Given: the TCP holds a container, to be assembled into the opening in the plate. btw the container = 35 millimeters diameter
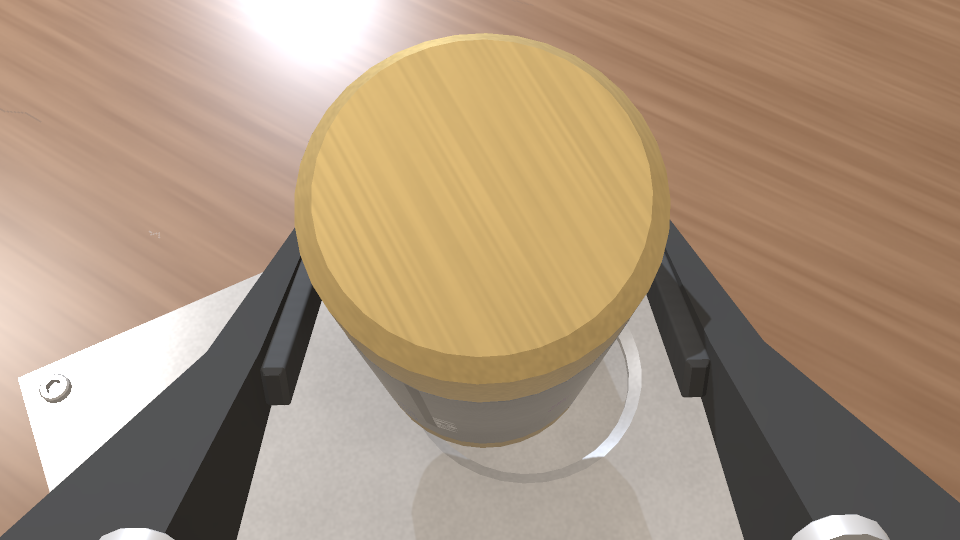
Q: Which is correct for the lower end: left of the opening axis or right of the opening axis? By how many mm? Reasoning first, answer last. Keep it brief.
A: Lower end at (484, 341), opening at (523, 366)
Gap along the axis ≈ 10.9 mm
Pushed straight in, it lands at (484, 368)
Its miss has a component of 38.9 px left
Scale that way ≈ 5.65 px/mm
Offset = 38.9 / 5.65 = 6.9 mm
Final answer: left, 6.9 mm

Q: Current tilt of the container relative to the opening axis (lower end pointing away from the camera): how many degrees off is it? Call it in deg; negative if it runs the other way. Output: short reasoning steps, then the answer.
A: If it were straight, the container would be seen about 26° from end-on
It's seen about 12° from end-on
Its back end leans 26 - 12 = 14° towards the camera, so its lower end points away from the camera
Final answer: 14

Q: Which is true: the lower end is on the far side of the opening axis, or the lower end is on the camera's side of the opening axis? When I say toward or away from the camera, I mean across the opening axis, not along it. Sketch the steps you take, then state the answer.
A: Lower end at (484, 341), opening at (523, 366)
Gap along the axis ≈ 10.9 mm
Pushed straight in, it lands at (484, 368)
Its miss has a component of 5.2 px towards the camera
Scale that way ≈ 5.18 px/mm
Offset = 5.2 / 5.18 = 1.0 mm
Final answer: camera's side

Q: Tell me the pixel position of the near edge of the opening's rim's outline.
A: (517, 470)

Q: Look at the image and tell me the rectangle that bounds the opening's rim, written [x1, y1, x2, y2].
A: [416, 275, 629, 470]

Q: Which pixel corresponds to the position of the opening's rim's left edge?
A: (417, 358)

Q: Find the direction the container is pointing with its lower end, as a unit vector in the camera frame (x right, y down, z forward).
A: [0.01, 0.29, 0.96]

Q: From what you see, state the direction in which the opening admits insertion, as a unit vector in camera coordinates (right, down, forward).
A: [-0.01, 0.52, 0.86]

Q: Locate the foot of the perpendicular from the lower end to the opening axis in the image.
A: (526, 339)

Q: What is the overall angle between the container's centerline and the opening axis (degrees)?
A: 14 deg
